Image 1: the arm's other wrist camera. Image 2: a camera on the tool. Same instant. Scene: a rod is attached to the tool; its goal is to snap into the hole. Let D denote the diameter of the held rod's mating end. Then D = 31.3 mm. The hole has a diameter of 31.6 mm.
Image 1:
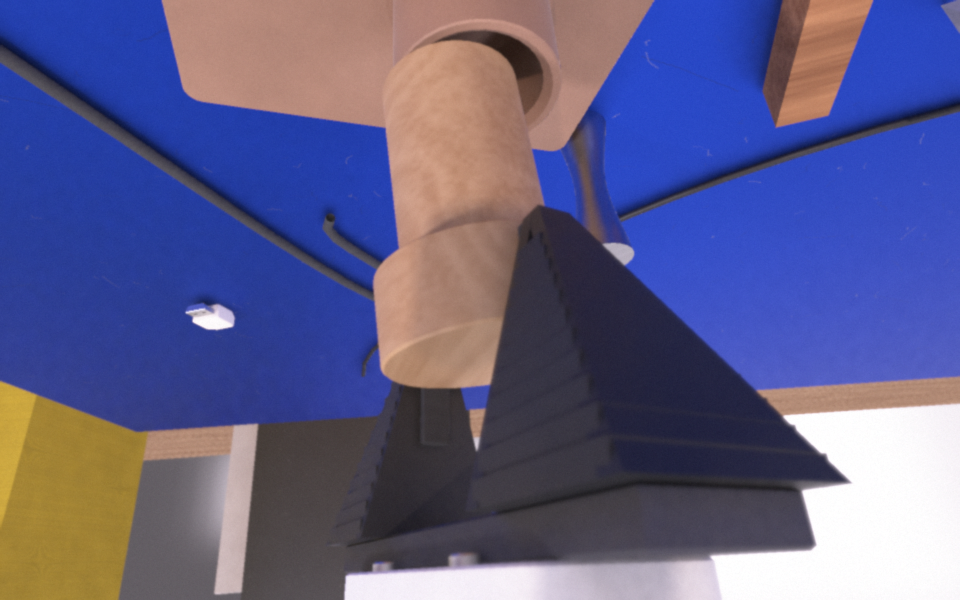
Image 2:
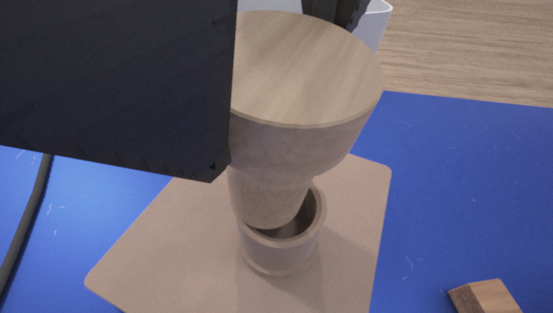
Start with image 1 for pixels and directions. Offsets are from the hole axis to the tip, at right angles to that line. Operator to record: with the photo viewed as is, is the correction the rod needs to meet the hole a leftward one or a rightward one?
Rightward

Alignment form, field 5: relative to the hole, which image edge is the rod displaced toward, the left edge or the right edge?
Left edge

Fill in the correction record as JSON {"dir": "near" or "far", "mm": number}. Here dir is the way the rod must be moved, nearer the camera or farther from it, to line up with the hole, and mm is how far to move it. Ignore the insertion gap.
{"dir": "far", "mm": 1.9}

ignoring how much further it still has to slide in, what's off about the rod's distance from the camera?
it's too close

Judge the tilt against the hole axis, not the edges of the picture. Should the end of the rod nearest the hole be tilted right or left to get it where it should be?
right

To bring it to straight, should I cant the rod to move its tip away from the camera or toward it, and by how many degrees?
Tip away from the camera, 3°

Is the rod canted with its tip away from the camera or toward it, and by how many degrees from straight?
Tip toward the camera, 3°

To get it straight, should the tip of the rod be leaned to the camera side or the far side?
Lean it 3° to the far side.
